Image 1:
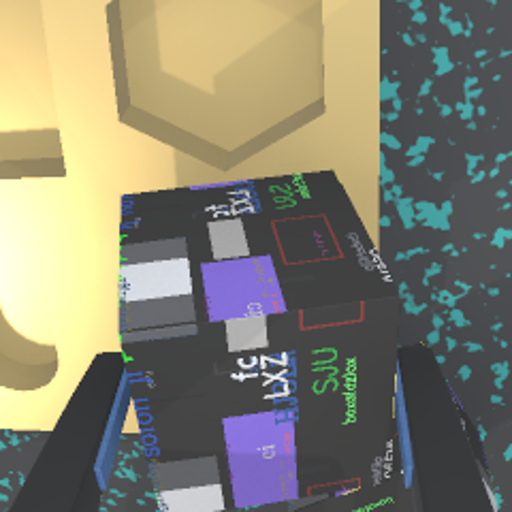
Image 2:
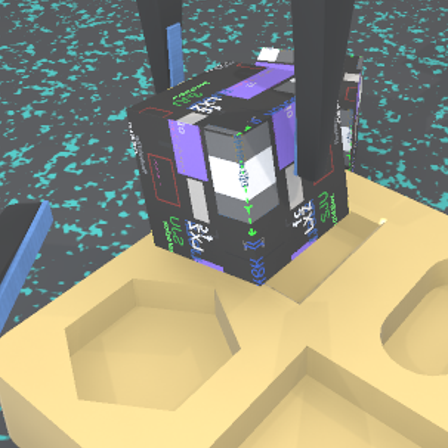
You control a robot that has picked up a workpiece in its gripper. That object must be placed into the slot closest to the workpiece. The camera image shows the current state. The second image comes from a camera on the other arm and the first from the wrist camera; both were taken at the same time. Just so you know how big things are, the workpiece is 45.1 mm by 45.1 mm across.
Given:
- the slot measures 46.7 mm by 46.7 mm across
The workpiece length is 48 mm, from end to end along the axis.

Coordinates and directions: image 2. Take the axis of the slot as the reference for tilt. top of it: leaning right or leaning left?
left
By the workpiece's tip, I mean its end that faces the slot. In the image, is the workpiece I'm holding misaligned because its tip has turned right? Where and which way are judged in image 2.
Yes
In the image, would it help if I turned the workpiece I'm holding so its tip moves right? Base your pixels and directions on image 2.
No
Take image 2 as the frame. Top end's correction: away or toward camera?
toward
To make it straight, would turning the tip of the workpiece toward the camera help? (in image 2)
No
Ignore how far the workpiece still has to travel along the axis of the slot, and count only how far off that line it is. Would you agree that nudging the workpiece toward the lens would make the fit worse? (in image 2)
Yes
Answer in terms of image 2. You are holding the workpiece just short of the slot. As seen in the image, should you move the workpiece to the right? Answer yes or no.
Yes
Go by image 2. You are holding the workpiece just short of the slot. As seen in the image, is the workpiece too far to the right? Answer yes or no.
No
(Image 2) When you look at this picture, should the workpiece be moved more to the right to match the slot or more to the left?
right
